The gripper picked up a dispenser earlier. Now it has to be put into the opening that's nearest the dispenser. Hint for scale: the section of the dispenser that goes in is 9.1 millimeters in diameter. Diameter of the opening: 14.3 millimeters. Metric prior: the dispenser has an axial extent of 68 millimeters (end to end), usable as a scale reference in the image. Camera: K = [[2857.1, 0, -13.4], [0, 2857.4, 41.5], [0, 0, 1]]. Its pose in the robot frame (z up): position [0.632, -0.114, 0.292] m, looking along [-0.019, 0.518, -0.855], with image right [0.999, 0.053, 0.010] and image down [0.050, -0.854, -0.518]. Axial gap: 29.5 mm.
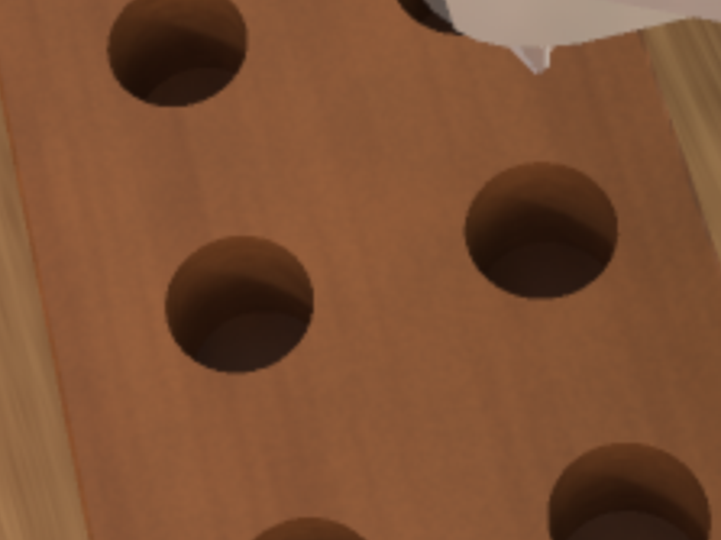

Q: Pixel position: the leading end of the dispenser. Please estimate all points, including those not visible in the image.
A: (538, 63)
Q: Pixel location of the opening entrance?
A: (541, 229)
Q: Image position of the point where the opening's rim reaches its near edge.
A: (546, 299)
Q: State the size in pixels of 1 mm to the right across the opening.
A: 10.8
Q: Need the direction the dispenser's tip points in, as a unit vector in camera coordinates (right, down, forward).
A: [0.32, 0.46, 0.83]
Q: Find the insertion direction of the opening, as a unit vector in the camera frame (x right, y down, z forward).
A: [0.20, 0.48, 0.86]
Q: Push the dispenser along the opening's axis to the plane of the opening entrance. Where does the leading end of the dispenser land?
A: (549, 209)
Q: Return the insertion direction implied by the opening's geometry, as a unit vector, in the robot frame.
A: [0.21, 0.05, -0.98]
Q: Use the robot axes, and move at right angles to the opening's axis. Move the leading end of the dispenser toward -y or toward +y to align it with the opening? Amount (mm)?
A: -y, 2 mm
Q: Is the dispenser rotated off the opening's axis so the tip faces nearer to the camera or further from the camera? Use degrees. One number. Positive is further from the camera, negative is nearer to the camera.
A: 0
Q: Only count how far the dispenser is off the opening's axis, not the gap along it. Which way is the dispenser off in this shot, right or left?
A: It's off to the right.
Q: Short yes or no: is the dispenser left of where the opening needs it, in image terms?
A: No
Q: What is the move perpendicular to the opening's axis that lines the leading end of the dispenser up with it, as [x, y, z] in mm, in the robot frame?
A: [-0.9, -2.1, -0.3]
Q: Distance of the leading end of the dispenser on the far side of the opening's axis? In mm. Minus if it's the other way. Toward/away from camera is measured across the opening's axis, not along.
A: 2
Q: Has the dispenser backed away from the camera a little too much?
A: Yes
